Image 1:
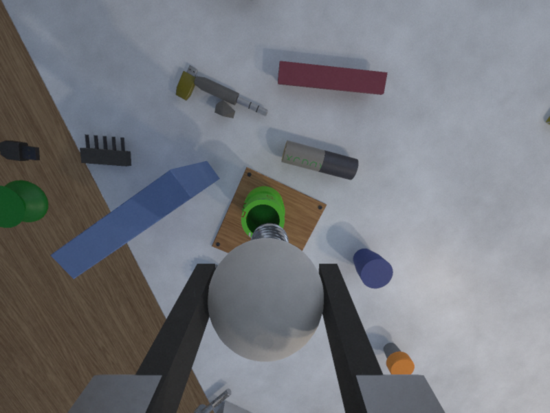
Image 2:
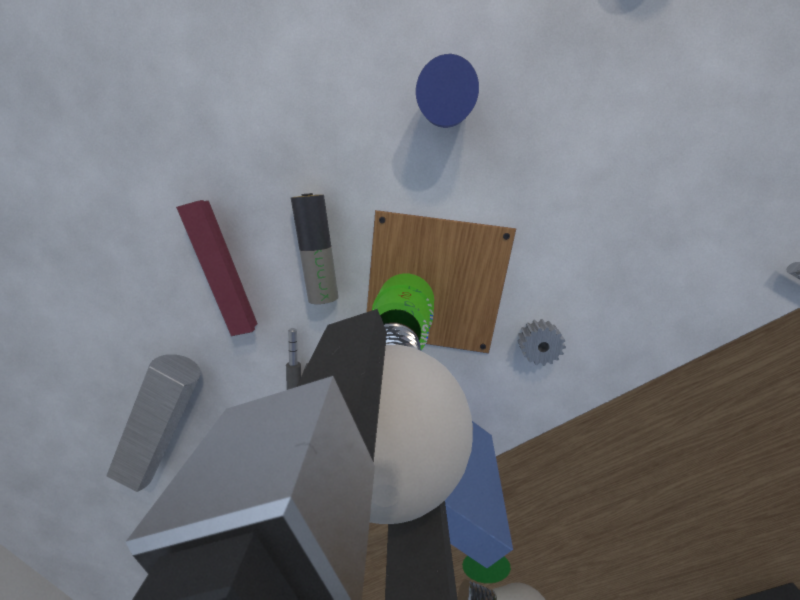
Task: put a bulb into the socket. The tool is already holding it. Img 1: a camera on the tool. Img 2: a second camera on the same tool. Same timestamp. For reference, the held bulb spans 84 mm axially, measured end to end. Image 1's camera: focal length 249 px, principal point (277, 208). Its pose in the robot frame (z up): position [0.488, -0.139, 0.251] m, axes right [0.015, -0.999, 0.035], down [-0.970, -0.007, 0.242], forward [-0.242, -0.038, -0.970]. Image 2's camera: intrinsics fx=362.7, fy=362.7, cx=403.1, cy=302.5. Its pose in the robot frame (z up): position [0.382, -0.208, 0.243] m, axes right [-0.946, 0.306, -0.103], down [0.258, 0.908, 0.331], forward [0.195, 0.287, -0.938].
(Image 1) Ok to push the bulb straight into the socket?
No. Tilt the bulb's back end 6 deg to the near side, pivoting on its leading end. Shift the bulb 5.5 mm left and 3.9 mm to the near side. Then slide it straight in.
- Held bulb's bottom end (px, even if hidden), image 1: (269, 239)
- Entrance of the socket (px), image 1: (263, 220)
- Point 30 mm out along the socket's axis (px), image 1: (262, 233)
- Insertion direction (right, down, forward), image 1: [-0.04, -0.24, 0.97]
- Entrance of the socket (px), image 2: (397, 331)
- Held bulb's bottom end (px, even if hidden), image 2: (393, 347)
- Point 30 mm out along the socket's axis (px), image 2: (389, 356)
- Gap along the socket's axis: 32.1 mm
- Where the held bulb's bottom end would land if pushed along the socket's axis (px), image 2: (400, 321)
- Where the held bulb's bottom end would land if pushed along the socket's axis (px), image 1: (269, 225)
